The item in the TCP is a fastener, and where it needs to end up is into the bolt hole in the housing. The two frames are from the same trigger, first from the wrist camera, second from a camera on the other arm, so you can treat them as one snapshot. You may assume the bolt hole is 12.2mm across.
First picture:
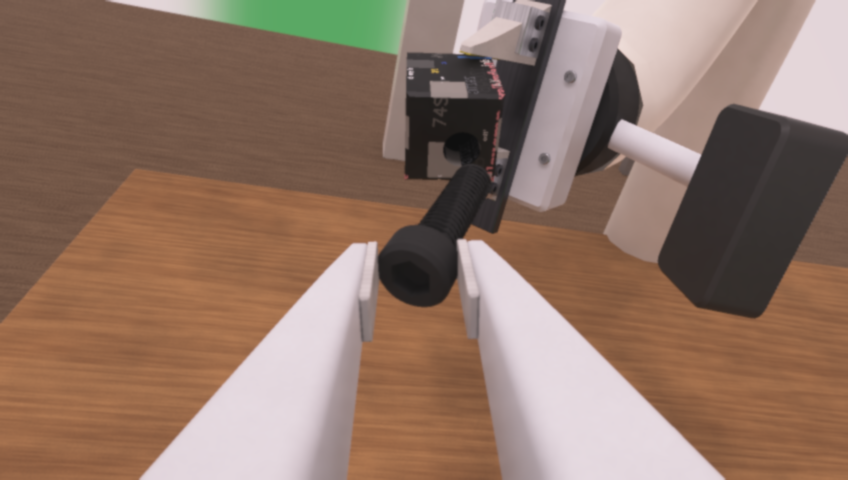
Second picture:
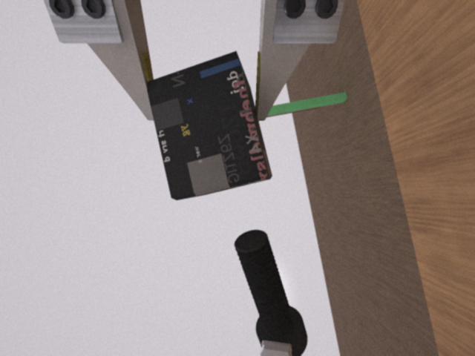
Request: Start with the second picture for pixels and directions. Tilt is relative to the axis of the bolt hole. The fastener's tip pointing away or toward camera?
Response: toward
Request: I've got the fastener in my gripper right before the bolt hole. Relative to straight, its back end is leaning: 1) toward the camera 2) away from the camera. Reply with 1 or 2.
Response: 2
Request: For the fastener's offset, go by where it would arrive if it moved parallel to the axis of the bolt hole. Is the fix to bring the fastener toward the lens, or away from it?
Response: Away from the lens, 2 mm.
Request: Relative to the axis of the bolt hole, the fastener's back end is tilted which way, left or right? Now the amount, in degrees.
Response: 4 deg right
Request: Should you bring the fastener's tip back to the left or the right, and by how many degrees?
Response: The right, 4°
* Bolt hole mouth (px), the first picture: [461, 149]
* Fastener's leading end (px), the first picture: [473, 181]
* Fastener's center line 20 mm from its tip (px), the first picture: [451, 215]
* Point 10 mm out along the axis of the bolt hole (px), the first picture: [464, 164]
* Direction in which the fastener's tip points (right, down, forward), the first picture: [0.36, -0.55, 0.76]
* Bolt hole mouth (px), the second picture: [235, 186]
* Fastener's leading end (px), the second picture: [250, 239]
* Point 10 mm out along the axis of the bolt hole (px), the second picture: [242, 215]
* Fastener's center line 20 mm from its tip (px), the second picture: [265, 285]
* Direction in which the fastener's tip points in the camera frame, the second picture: [-0.29, -0.90, -0.32]
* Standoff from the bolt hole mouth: 18 mm
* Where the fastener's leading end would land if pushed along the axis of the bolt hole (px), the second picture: [237, 186]
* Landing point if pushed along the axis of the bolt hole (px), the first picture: [468, 152]
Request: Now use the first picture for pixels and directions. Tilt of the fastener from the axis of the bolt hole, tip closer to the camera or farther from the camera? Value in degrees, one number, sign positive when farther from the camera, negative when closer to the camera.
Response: 5
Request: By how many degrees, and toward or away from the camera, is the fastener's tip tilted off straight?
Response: 5 degrees, away from the camera.
